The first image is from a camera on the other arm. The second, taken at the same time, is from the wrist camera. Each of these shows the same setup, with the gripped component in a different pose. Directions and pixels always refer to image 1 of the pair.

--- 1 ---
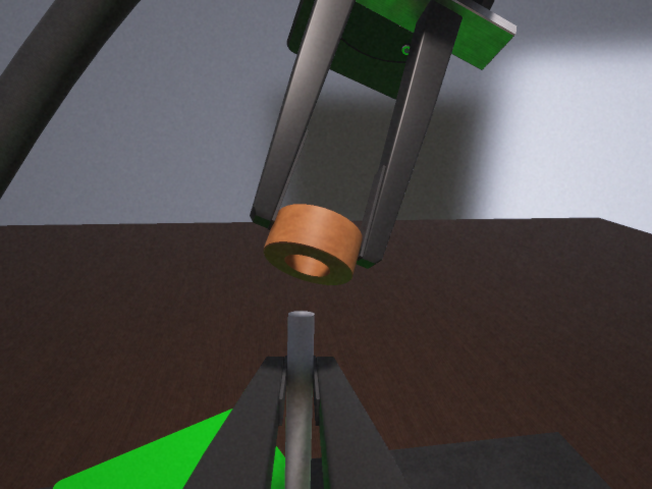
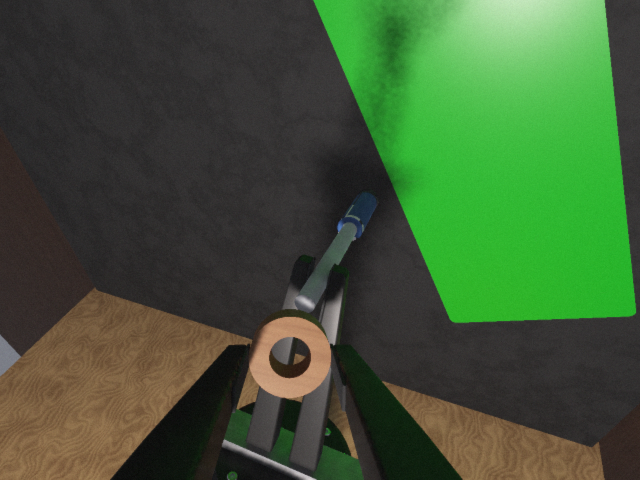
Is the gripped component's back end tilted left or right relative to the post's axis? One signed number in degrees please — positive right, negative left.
15
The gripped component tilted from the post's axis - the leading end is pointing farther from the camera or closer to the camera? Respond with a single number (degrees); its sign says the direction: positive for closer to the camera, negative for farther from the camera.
28
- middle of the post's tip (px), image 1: (301, 313)
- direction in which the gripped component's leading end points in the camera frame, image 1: [-0.26, 0.87, -0.42]

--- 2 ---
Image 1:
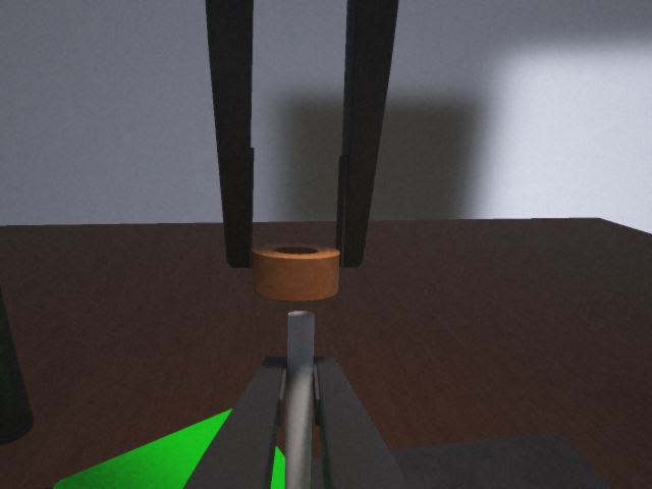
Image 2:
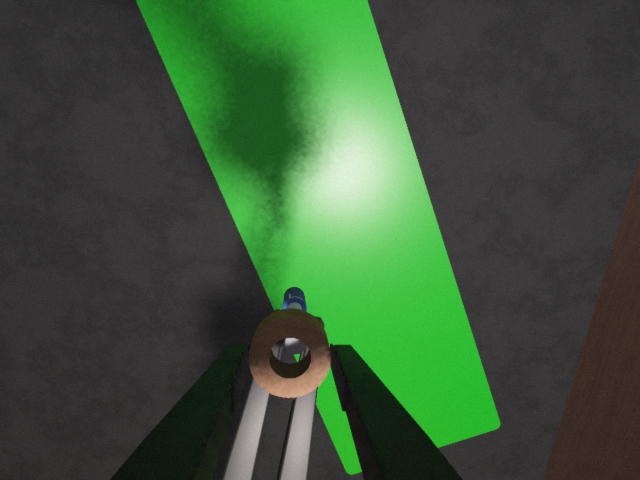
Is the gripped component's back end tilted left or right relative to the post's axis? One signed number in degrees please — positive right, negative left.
1
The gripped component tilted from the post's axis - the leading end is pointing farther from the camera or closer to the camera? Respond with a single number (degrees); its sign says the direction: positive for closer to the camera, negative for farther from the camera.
-5
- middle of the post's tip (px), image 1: (301, 313)
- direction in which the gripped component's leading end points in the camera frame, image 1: [-0.04, 0.99, 0.15]

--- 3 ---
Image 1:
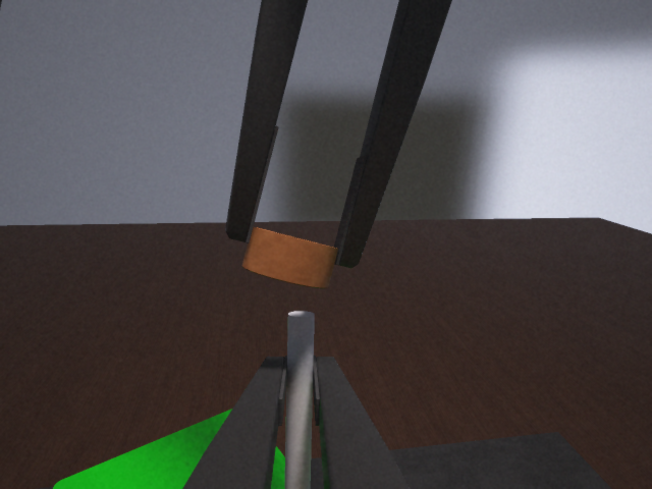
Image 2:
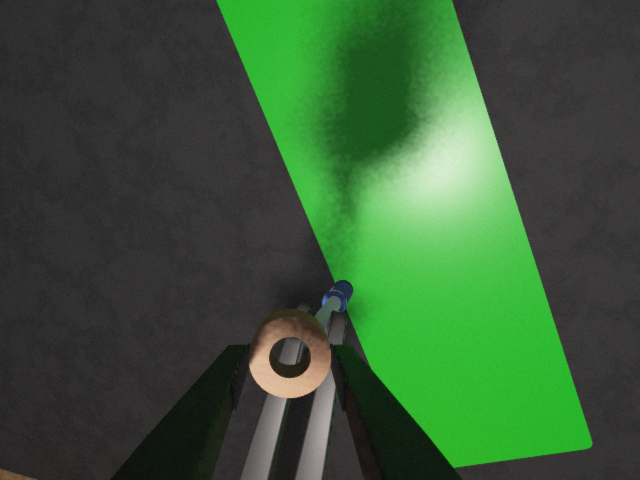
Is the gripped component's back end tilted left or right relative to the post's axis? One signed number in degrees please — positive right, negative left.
13
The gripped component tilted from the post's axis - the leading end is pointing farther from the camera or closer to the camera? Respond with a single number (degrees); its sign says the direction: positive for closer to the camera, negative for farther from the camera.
2
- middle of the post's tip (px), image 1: (301, 313)
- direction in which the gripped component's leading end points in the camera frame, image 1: [-0.25, 0.97, 0.01]
